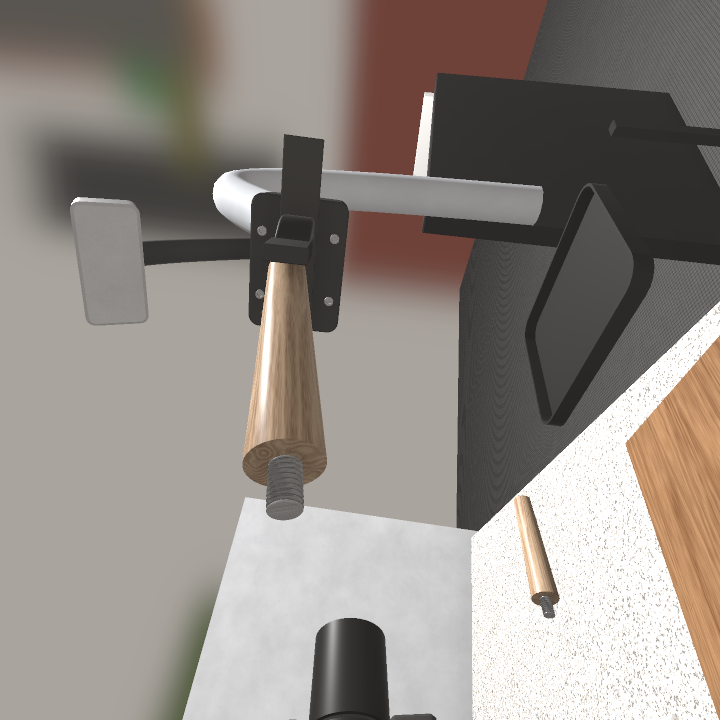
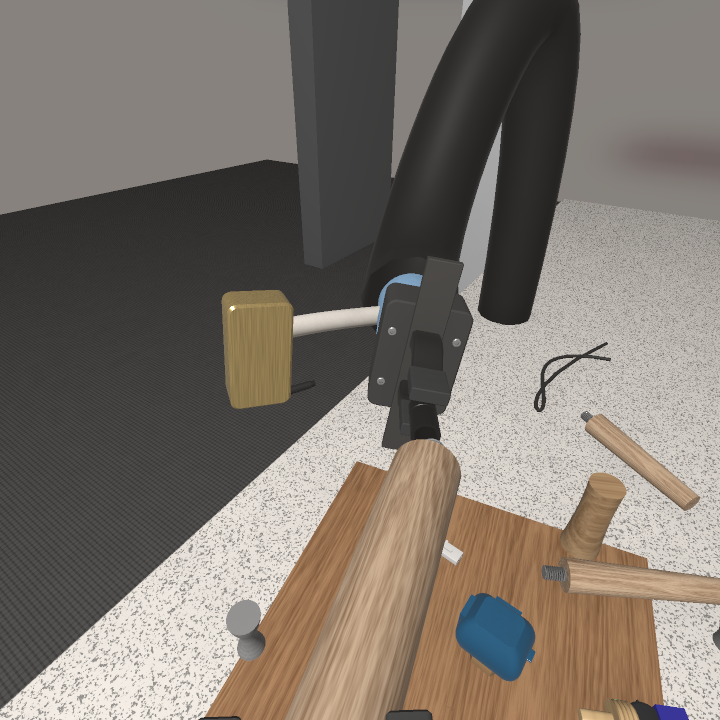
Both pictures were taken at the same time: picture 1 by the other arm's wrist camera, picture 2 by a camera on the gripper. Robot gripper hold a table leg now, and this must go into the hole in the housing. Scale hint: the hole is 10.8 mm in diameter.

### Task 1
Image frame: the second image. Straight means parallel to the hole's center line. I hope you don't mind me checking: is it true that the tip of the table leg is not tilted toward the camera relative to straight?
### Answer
Yes
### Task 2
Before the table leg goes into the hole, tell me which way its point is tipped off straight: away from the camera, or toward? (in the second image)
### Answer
Away
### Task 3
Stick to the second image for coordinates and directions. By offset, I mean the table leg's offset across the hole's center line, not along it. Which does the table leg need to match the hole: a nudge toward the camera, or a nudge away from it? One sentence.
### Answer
It needs a nudge away from the camera.
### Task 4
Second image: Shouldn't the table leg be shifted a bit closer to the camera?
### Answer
No
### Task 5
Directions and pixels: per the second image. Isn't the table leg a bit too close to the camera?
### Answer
Yes
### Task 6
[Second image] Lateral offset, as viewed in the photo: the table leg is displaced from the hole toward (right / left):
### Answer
Right
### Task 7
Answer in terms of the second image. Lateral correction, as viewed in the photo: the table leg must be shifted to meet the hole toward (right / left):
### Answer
Left
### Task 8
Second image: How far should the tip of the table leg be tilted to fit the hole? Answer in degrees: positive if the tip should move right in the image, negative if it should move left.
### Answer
-13°
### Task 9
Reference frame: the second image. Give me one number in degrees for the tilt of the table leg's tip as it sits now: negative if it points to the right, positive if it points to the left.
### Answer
-13°
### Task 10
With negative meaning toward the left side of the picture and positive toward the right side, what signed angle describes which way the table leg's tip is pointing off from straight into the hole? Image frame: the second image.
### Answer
+13°
